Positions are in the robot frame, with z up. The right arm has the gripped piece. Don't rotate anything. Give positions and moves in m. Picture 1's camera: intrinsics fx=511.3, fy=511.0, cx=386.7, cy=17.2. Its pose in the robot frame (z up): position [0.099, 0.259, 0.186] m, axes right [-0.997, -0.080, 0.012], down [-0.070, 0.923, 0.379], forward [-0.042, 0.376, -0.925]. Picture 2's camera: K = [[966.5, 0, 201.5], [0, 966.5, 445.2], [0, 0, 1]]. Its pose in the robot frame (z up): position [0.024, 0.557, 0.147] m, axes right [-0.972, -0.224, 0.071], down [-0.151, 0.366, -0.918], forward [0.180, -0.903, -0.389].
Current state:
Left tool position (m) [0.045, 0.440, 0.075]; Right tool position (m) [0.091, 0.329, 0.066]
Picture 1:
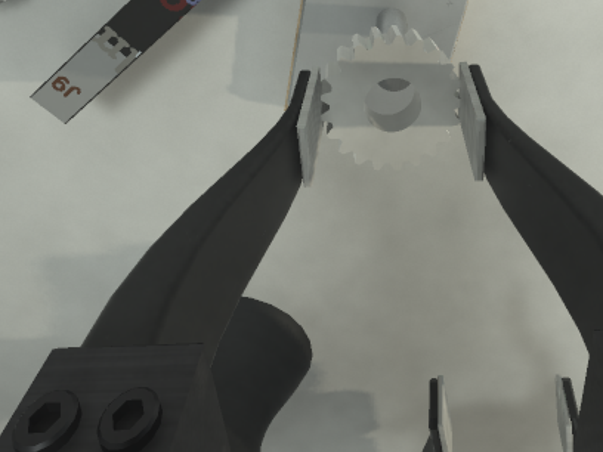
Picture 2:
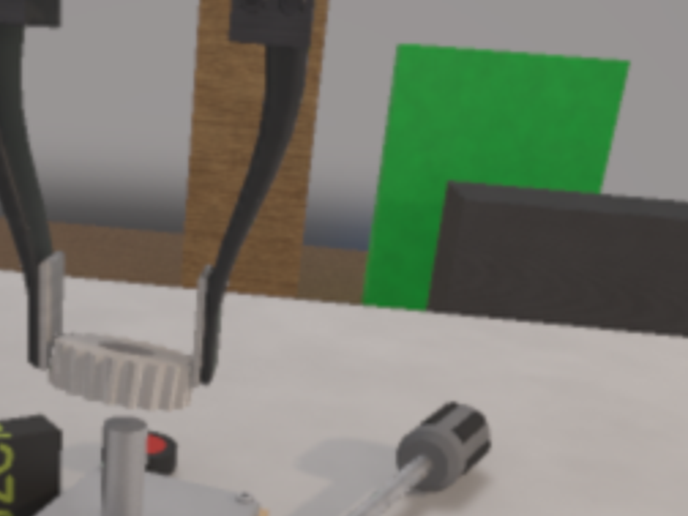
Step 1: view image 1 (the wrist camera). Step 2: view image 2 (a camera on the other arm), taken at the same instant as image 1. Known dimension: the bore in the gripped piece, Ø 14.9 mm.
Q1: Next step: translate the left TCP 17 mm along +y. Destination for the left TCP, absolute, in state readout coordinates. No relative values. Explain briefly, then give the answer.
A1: Now at [0.045, 0.440, 0.075]
Move by [0.000, 0.017, 0.000]
x: 0.045 + 0.000 = 0.045
y: 0.440 + 0.017 = 0.457
z: 0.075 + 0.000 = 0.075
Answer: [0.045, 0.457, 0.075]
